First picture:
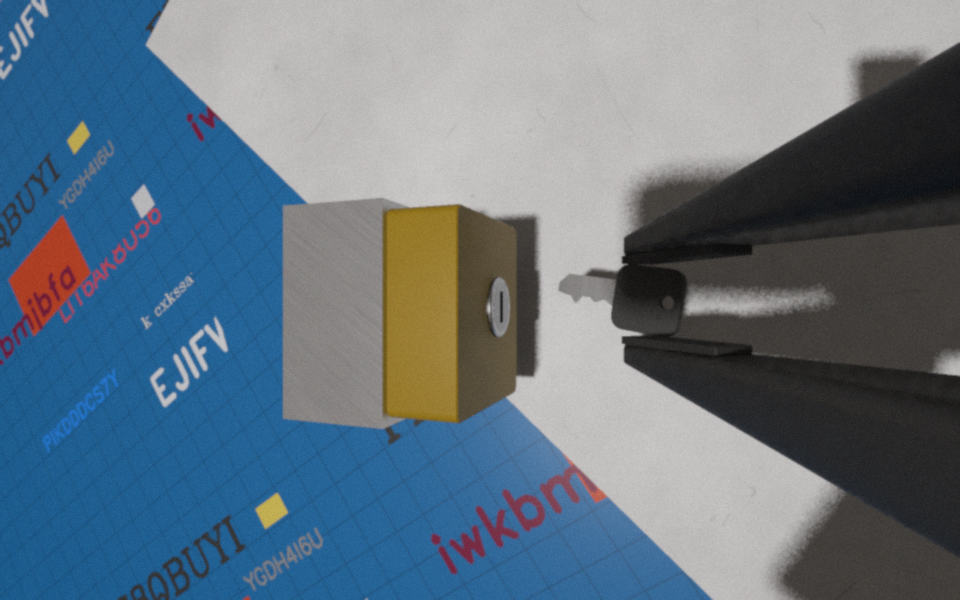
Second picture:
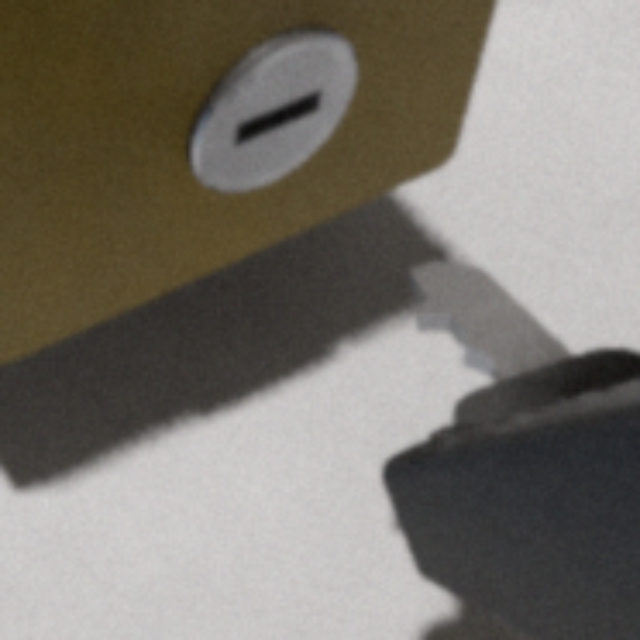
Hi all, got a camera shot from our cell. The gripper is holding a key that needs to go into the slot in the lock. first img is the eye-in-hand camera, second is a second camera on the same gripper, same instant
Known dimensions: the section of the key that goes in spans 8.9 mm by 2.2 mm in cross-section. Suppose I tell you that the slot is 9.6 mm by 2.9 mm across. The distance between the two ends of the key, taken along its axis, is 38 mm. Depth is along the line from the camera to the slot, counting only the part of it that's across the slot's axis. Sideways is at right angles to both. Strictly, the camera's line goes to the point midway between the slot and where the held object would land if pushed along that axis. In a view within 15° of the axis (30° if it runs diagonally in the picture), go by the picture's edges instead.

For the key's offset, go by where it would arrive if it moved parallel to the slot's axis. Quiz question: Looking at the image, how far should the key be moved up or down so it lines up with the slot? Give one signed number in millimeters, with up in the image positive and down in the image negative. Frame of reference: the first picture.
-6.4 mm

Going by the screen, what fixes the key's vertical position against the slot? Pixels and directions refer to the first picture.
Bring it lower

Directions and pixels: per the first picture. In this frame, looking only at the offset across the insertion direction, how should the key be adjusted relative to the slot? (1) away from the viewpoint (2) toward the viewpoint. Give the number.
2

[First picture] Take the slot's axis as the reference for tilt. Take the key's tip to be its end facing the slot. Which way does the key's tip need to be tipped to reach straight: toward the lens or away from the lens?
Toward the lens, by 15°.

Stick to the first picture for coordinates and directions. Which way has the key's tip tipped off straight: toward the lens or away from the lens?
Away from the lens, by 15°.

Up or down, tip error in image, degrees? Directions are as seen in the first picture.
Up 9°

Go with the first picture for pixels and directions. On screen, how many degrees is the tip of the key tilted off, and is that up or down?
9°, up
